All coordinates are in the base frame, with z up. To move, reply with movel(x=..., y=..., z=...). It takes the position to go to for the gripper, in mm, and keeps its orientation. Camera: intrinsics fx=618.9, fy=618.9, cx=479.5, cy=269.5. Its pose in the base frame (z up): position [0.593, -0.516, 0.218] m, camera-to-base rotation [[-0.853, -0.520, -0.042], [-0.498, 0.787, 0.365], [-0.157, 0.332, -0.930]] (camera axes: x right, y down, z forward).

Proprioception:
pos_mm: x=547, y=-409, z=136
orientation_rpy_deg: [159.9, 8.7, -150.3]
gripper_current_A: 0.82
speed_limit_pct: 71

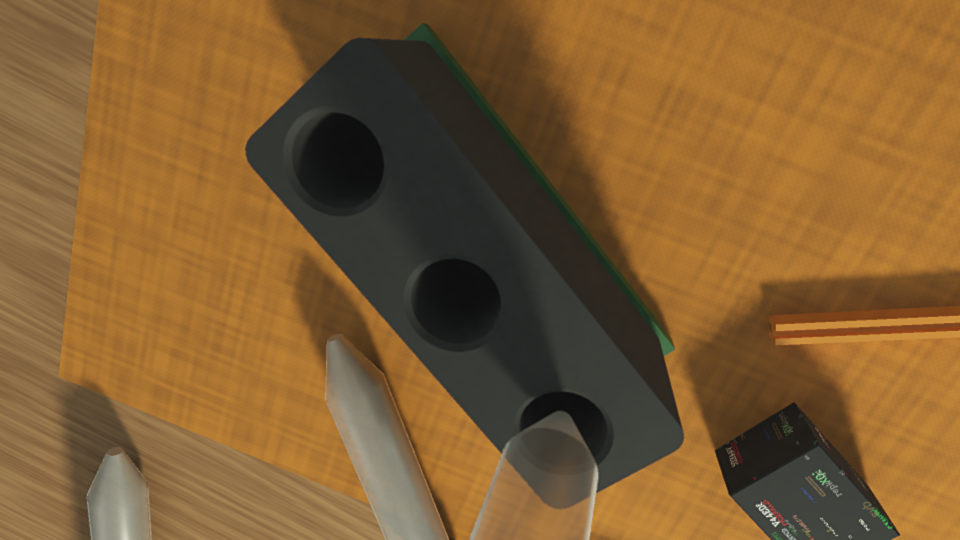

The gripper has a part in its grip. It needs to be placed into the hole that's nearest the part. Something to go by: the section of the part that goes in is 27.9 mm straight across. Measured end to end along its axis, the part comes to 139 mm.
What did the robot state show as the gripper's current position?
x=547, y=-409, z=136
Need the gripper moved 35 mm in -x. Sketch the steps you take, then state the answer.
Now at x=547, y=-409, z=136
Move by x=-35, y=0, z=0
x: 547 - 35 = 512
y: -409 + 0 = -409
z: 136 + 0 = 136
Final answer: movel(x=512, y=-409, z=136)
